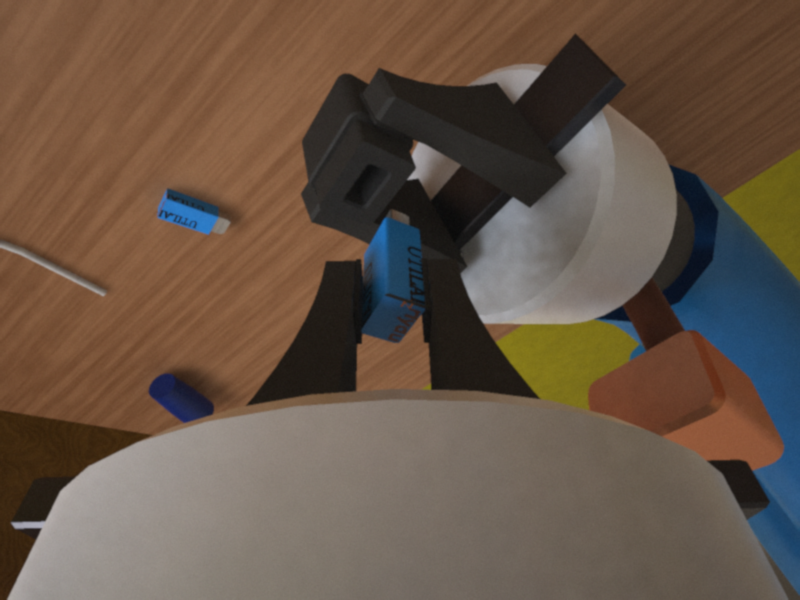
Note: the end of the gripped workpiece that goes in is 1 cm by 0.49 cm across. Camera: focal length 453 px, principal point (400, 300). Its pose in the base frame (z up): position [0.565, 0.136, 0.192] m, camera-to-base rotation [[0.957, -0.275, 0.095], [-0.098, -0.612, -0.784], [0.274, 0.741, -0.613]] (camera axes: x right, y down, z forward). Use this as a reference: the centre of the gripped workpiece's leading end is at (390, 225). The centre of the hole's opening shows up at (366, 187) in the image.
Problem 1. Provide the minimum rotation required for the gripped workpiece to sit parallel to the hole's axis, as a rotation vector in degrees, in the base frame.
[9, 10, 1]

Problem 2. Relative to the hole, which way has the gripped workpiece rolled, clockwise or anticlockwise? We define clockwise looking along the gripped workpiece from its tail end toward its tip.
Anticlockwise

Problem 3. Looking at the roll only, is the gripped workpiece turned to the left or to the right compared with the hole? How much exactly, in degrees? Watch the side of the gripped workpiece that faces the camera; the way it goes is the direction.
Left, 8°

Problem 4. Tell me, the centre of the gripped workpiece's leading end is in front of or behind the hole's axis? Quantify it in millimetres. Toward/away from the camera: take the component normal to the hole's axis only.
Behind, 11.4 mm

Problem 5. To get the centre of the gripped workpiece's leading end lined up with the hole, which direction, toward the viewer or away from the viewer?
Toward

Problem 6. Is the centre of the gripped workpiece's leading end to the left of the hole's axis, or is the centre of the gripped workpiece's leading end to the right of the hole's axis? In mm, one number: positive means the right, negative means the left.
+2.8

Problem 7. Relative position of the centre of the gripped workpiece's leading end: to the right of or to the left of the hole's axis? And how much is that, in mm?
Right, 2.8 mm

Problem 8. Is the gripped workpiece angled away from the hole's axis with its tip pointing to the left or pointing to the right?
Right

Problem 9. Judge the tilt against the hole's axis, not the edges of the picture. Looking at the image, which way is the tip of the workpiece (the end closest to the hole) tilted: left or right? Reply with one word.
right

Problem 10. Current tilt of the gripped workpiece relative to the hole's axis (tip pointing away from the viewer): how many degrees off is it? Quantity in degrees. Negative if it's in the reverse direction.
+10

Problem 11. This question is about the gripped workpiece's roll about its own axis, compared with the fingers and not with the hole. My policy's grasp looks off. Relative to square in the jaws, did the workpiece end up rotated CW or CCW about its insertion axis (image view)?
CW

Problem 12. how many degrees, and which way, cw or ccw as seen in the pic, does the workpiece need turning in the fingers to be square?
26° ccw

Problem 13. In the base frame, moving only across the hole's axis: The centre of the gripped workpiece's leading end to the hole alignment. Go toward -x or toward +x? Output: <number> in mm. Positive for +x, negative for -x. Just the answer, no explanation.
-3.8

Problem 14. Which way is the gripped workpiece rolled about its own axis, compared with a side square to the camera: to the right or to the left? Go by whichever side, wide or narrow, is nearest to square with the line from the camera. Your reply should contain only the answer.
Right
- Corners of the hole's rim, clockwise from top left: (369, 164), (390, 174), (364, 208), (344, 200)
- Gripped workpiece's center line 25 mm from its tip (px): (392, 302)
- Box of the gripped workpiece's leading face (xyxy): [375, 208, 406, 240]
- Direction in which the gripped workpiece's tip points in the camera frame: [-0.03, -0.72, 0.70]
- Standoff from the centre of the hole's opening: 1.7 mm
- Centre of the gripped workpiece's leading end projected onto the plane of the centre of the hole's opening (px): (389, 220)
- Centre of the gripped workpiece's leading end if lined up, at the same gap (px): (368, 192)
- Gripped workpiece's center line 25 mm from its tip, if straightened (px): (416, 311)
